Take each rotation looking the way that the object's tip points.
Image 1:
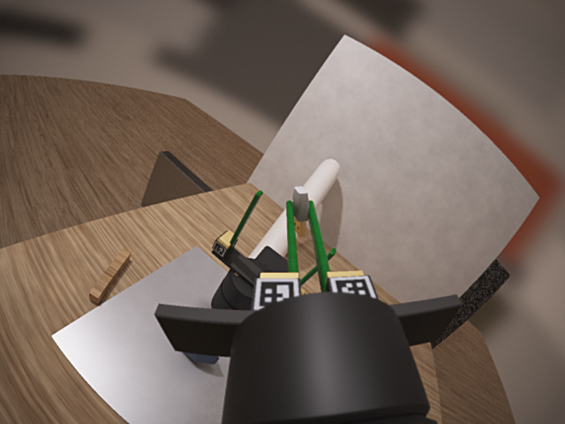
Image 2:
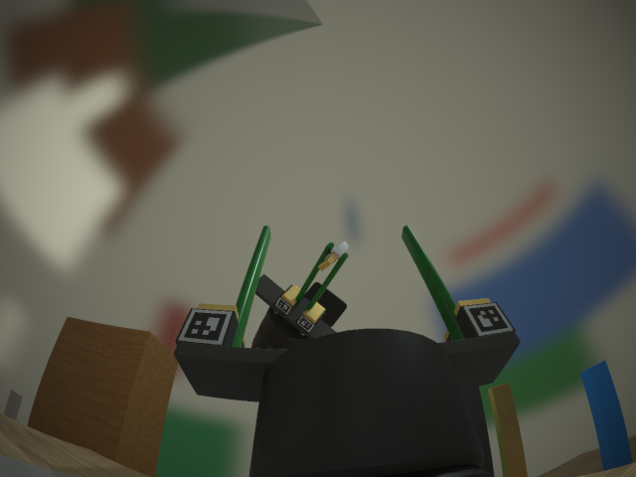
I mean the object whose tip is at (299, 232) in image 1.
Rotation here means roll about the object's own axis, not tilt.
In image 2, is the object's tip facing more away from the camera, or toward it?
toward

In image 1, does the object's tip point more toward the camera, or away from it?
away
